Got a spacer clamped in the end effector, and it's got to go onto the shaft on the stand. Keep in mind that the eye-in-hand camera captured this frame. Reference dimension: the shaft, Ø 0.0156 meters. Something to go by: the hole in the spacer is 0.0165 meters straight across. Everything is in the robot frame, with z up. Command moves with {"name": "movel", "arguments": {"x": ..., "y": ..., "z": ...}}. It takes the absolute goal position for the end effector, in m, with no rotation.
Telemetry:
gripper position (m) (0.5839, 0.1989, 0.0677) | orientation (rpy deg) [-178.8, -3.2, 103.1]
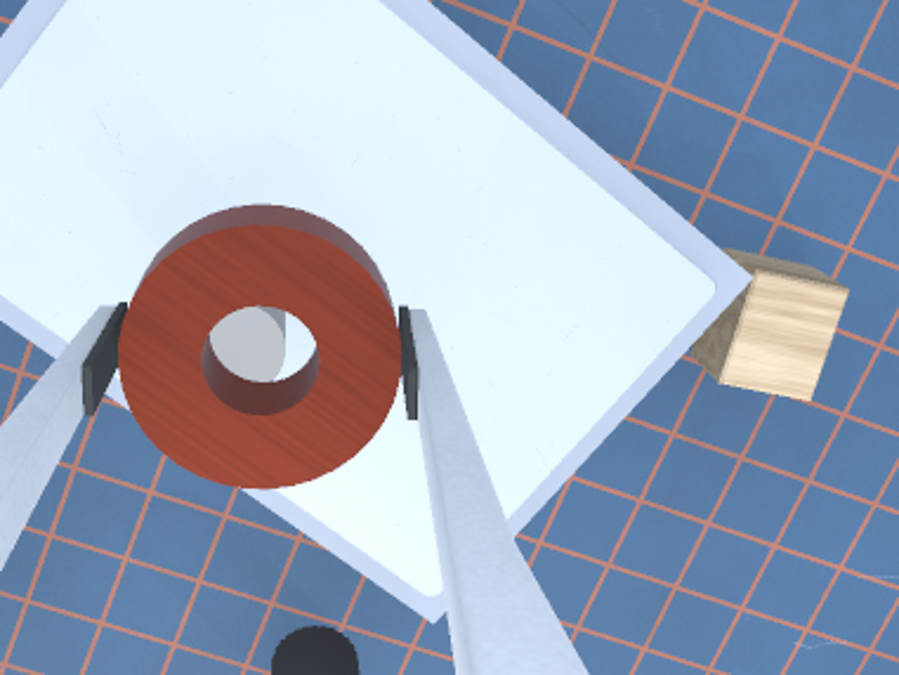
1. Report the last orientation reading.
[-178.8, -3.2, 103.1]
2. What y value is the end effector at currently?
0.1989
